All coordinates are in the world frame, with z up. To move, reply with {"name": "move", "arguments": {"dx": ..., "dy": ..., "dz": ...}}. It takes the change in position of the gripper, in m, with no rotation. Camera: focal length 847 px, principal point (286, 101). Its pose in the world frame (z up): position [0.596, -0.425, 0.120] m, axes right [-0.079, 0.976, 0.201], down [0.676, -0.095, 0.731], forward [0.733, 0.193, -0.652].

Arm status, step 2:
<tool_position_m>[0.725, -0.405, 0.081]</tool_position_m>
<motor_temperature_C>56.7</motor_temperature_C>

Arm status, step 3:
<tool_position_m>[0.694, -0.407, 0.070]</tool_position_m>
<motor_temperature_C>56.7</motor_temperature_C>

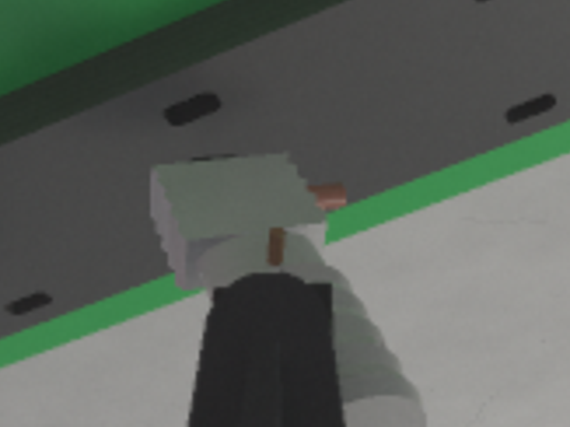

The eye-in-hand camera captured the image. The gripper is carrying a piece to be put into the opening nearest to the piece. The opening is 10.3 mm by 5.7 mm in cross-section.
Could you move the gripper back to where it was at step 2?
{"name": "move", "arguments": {"dx": 0.031, "dy": 0.002, "dz": 0.011}}
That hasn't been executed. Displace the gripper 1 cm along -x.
{"name": "move", "arguments": {"dx": -0.010, "dy": 0.000, "dz": 0.000}}
